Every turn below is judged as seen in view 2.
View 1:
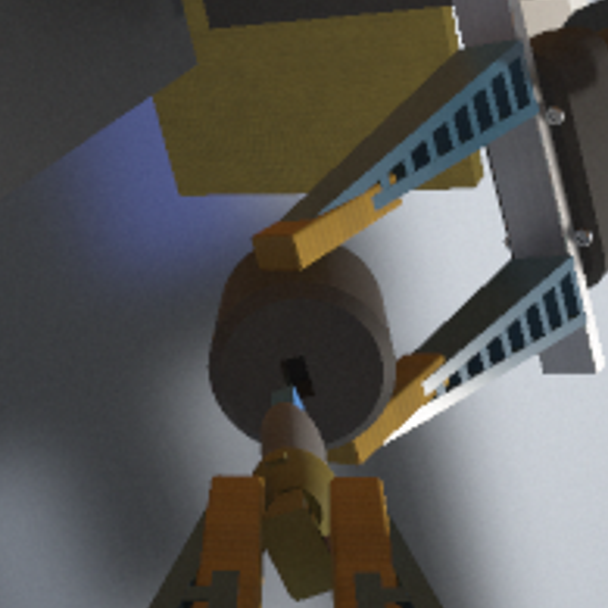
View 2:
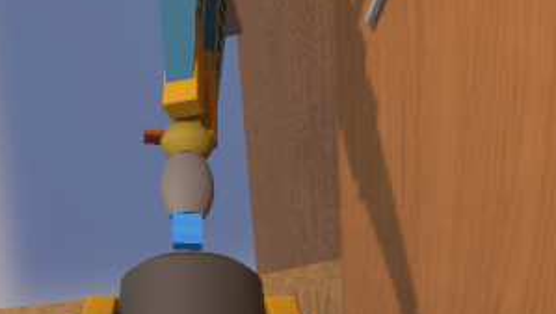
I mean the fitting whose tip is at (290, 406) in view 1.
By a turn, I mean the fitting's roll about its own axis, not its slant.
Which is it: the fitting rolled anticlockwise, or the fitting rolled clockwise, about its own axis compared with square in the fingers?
Clockwise
